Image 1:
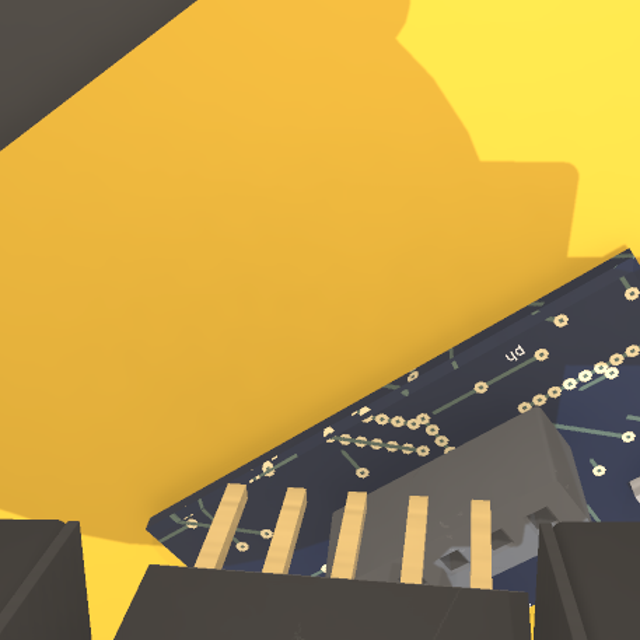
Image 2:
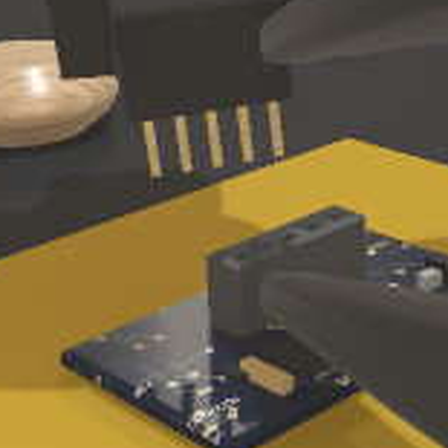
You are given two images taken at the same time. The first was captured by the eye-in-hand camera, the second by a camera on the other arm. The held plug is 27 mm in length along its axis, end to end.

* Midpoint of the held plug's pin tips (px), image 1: x=357, y=498
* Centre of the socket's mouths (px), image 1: x=454, y=563
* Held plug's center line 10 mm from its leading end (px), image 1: x=337, y=603
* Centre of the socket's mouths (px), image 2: x=288, y=235
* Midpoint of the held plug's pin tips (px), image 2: x=218, y=164
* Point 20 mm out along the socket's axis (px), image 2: x=284, y=112
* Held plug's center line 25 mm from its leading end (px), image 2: x=197, y=16
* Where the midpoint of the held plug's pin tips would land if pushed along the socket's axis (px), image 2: x=220, y=205
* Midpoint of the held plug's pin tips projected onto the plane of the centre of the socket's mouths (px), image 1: x=362, y=441
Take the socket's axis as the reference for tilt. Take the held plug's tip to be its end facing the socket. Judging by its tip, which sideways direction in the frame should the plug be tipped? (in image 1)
Left
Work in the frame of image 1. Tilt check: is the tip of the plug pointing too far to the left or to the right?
right
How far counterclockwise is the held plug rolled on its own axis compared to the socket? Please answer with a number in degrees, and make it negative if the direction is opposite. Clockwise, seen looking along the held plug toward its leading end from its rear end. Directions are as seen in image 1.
-35
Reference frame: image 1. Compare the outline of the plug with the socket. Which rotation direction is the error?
Clockwise
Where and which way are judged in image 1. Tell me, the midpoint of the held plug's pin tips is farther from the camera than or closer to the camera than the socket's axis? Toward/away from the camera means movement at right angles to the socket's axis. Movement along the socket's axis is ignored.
Closer
